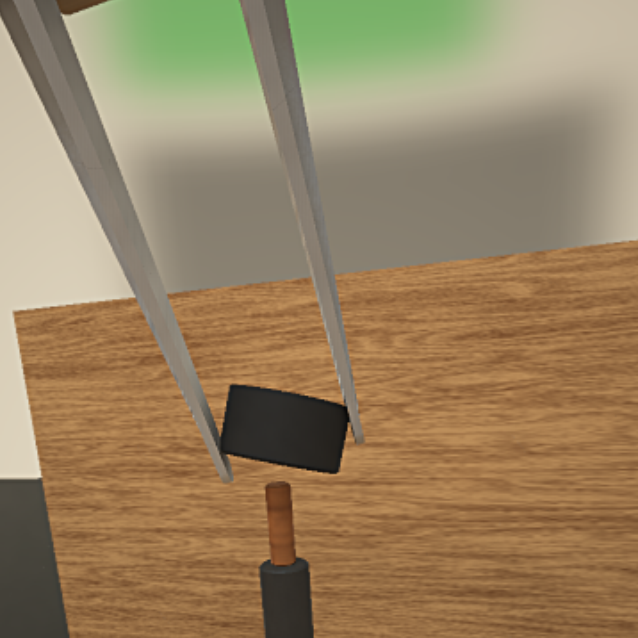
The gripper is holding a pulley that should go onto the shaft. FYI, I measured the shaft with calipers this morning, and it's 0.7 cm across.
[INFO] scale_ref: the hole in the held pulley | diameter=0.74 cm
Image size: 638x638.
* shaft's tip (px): [277, 483]
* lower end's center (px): [278, 463]
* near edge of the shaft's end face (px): [277, 485]
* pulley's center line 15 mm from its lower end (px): [289, 406]
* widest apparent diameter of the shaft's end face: 21 px
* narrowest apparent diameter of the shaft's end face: 4 px
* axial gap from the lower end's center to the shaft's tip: 5.6 mm
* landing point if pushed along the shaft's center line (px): [280, 483]
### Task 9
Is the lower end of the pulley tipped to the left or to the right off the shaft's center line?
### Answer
left
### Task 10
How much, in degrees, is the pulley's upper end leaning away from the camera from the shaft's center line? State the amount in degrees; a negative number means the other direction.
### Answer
7
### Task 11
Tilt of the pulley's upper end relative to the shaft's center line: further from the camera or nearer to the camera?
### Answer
further
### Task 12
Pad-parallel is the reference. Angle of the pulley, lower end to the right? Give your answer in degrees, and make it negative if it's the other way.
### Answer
-27
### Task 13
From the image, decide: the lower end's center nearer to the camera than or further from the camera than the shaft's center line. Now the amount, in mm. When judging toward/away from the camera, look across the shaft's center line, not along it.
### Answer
Can't tell exactly from this view: probably between 9.0 mm nearer and 2.0 mm further. I'd look again from closer, or from another side.
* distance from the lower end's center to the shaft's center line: 1.3 mm
